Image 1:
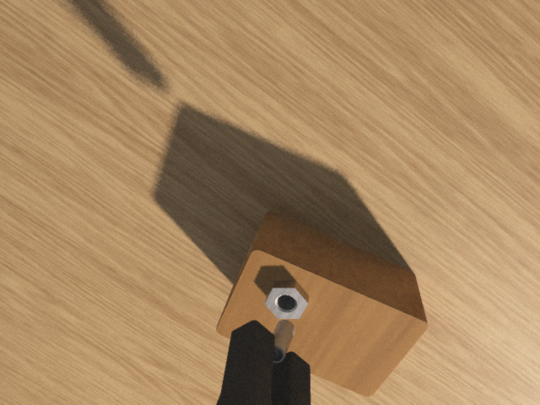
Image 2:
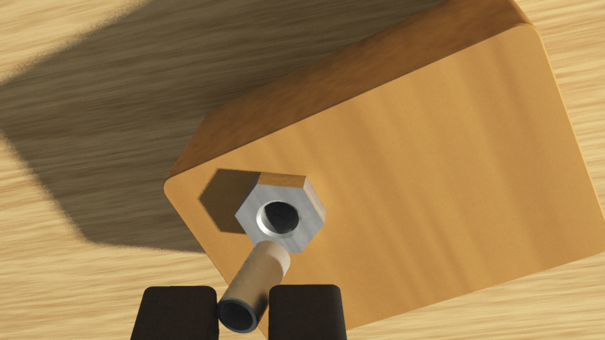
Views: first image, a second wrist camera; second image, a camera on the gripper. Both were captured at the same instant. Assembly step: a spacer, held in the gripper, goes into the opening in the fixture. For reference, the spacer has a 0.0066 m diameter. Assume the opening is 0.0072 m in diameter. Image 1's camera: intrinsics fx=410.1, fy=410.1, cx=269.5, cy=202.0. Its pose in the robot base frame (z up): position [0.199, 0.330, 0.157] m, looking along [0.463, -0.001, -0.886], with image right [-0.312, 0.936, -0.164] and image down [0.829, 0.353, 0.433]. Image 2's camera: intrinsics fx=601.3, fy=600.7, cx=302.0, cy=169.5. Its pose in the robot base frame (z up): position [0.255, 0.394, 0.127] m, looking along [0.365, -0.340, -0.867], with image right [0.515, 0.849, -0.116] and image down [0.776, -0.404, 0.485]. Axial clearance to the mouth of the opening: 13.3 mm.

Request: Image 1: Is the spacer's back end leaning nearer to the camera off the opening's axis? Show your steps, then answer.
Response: Tip at (285,328)
10 mm back along its center line: (278,345)
If it were straight, that would be at (281,349)
The difference has a component of 2.9 px nearer to the camera
At about 2.26 px/mm, that's 2.9 / 2.26 = 1.3 mm
Its back end leans asin(1.3 / 10) = 7° that way, so its tip points further from the camera
So: yes
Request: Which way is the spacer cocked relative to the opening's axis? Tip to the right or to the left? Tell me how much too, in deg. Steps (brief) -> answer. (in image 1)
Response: Tip at (285,328)
10 mm back along its center line: (278,345)
If it were straight, that would be at (281,349)
The difference has a component of 4.2 px to the left
At about 3.09 px/mm, that's 4.2 / 3.09 = 1.4 mm
Its back end leans asin(1.4 / 10) = 8° that way, so its tip points to the right
So: 8° right
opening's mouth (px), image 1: (286,303)
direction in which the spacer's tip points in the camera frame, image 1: [0.28, -0.29, 0.92]
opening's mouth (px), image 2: (279,219)
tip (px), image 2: (271,257)
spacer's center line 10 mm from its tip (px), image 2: (248,296)
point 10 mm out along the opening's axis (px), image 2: (270,252)
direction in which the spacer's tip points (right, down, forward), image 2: [0.30, -0.46, 0.83]
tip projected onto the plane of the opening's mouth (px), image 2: (282,213)
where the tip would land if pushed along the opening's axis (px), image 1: (290,303)
